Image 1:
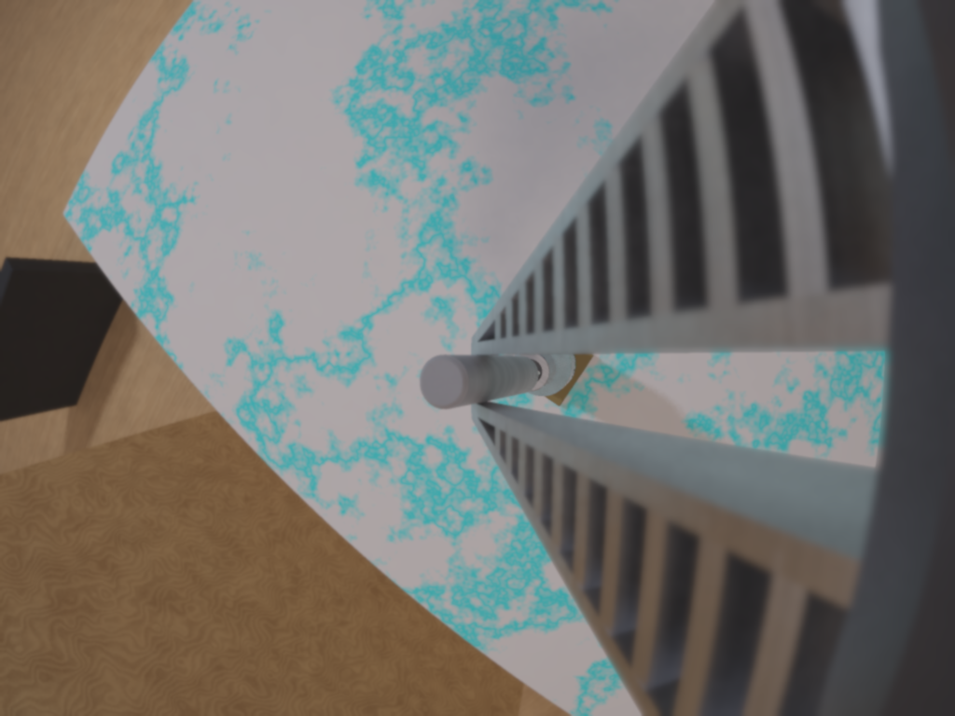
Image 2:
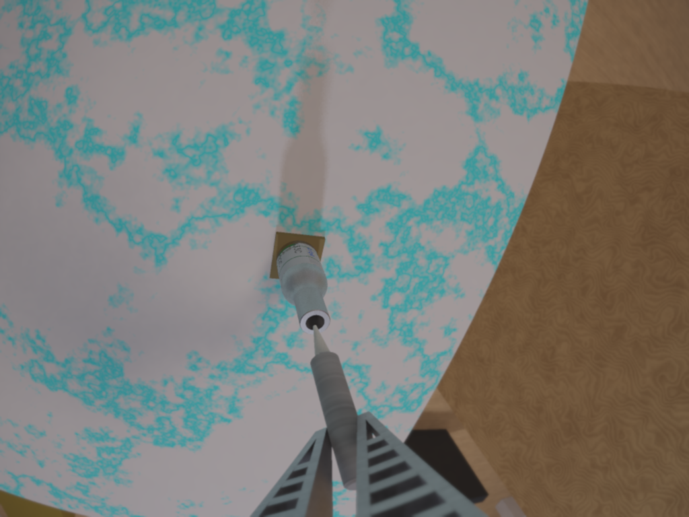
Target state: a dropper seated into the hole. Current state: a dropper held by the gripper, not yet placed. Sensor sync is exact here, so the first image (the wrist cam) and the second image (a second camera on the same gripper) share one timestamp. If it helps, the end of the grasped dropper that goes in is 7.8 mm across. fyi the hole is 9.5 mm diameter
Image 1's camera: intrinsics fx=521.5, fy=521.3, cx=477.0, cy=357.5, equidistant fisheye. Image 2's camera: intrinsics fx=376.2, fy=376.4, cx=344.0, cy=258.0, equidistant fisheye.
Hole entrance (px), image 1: [529, 371]
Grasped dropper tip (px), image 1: [537, 373]
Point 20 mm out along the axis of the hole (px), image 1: [520, 375]
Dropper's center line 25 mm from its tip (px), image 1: [515, 375]
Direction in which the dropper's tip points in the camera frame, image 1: [0.39, 0.00, 0.92]
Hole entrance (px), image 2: [315, 322]
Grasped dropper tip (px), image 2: [314, 326]
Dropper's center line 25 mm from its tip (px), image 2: [326, 369]
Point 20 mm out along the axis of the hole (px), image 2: [323, 350]
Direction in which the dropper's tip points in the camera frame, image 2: [-0.25, -0.58, 0.77]
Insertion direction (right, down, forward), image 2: [-0.24, -0.47, 0.85]
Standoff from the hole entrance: 7 mm
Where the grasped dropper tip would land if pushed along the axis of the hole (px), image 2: [312, 316]
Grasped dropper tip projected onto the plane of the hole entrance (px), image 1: [540, 371]
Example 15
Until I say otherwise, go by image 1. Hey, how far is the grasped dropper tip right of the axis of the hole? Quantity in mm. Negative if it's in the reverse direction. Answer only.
4
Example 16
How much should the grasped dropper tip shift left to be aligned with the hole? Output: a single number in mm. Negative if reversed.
4
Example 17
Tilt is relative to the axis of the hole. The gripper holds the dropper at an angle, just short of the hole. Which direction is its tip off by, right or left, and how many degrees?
Right, 8 degrees
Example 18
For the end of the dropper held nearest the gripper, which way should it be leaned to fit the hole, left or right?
right
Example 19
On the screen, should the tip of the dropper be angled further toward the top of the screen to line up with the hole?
Yes
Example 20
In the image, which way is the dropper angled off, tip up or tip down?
Tip down
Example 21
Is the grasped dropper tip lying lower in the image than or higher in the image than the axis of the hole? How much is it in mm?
0 mm
